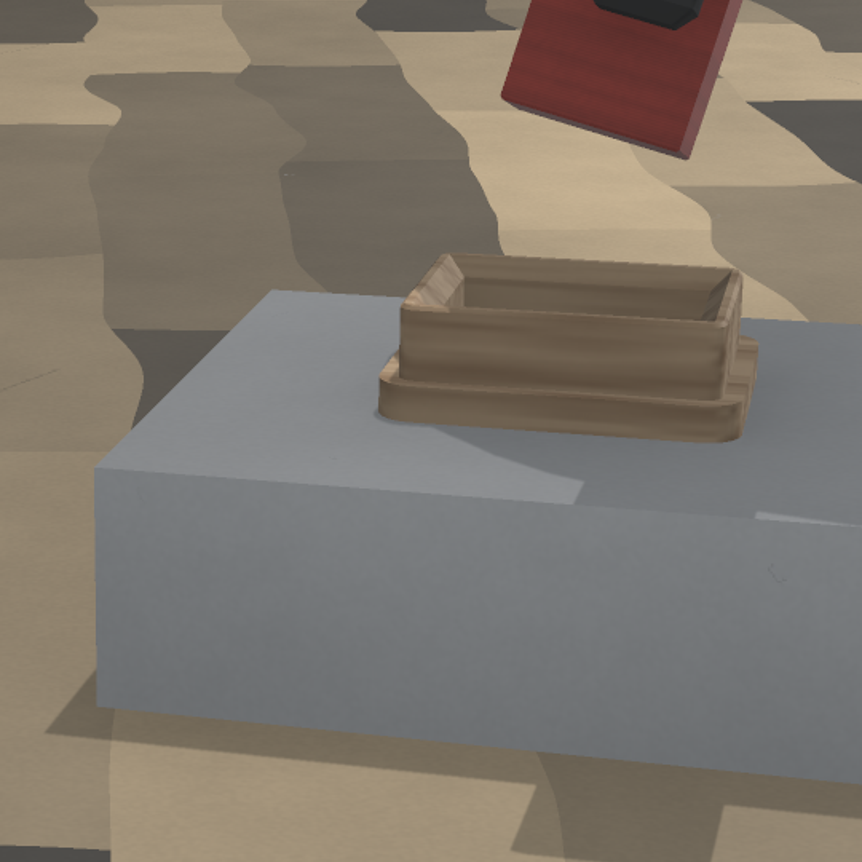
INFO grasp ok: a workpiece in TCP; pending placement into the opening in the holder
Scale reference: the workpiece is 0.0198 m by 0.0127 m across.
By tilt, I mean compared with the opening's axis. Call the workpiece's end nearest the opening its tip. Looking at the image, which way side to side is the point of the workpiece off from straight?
Left
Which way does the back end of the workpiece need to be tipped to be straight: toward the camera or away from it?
The back end needs to be tipped toward the camera.
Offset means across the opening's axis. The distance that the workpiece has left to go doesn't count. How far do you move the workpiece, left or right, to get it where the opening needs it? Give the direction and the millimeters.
1.4 mm left
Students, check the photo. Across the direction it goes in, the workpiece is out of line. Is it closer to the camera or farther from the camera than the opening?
Farther
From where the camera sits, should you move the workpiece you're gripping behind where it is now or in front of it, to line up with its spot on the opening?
In front
